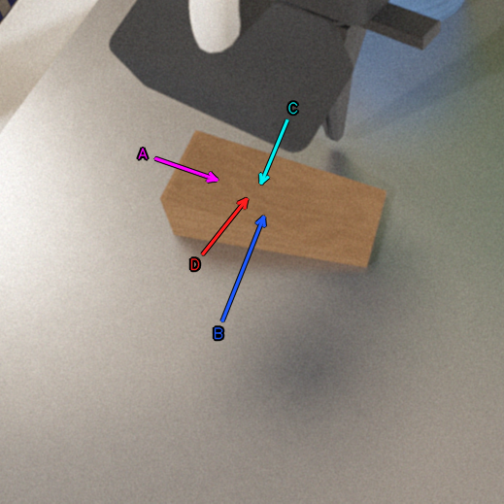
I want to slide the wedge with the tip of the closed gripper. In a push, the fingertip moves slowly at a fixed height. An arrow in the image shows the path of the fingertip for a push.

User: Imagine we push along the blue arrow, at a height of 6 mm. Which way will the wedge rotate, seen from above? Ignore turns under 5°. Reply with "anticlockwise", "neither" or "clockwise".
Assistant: anticlockwise
